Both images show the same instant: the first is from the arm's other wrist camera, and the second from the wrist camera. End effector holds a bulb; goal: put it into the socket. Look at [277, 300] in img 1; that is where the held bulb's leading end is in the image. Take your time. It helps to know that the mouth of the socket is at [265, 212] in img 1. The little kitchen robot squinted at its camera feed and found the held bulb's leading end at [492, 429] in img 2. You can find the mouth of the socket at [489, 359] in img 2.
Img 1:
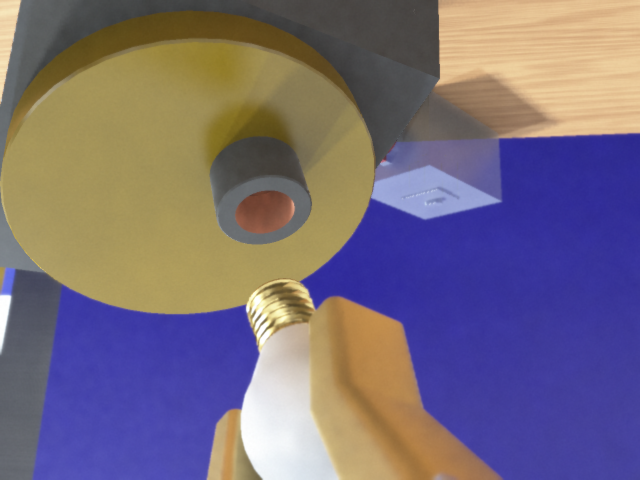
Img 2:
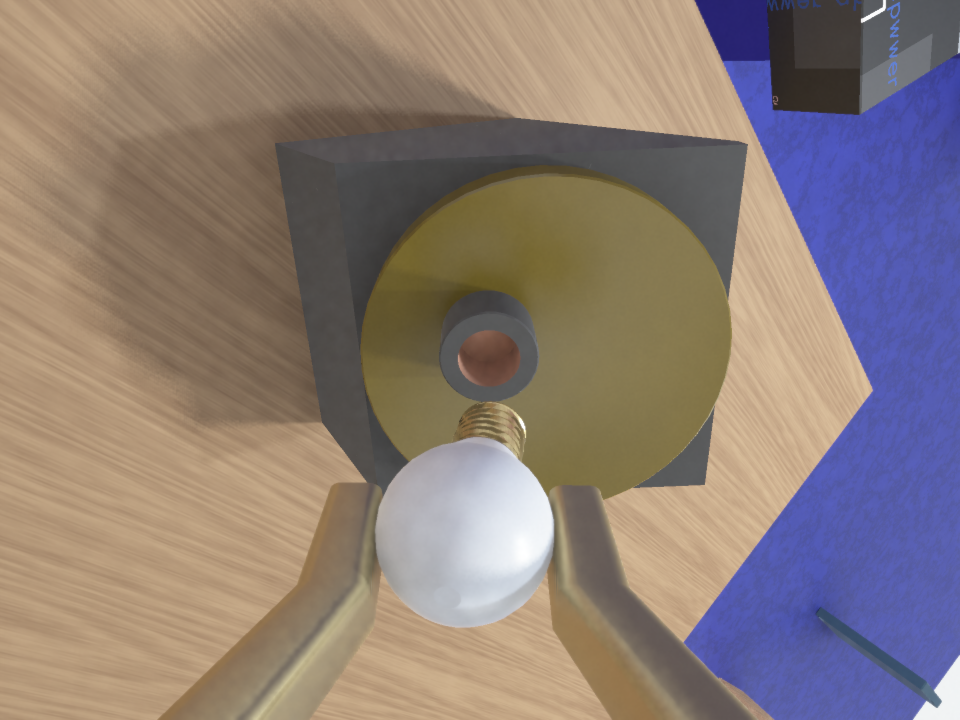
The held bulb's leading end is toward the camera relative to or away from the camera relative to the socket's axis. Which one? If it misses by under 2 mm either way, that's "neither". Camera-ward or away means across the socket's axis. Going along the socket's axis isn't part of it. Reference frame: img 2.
away
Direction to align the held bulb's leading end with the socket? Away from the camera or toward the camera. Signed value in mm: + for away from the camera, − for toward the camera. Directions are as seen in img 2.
-2.5
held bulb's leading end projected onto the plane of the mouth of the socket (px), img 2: [489, 368]
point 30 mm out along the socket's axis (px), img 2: [492, 424]
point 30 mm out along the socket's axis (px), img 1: [288, 310]
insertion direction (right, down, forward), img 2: [-0.01, -0.43, 0.90]
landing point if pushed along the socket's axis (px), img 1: [256, 210]
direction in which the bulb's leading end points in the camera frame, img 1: [-0.30, -0.60, 0.74]
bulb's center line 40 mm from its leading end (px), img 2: [453, 572]
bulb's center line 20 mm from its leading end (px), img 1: [303, 372]
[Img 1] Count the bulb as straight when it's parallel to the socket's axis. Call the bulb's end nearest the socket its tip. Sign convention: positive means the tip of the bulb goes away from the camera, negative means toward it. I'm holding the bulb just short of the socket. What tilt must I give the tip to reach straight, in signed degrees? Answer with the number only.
-8
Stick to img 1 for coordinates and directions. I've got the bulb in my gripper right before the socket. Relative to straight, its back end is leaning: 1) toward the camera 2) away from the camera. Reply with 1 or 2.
1
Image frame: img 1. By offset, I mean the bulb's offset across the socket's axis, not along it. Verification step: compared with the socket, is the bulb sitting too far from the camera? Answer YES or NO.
NO
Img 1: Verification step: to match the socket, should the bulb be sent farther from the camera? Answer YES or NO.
YES
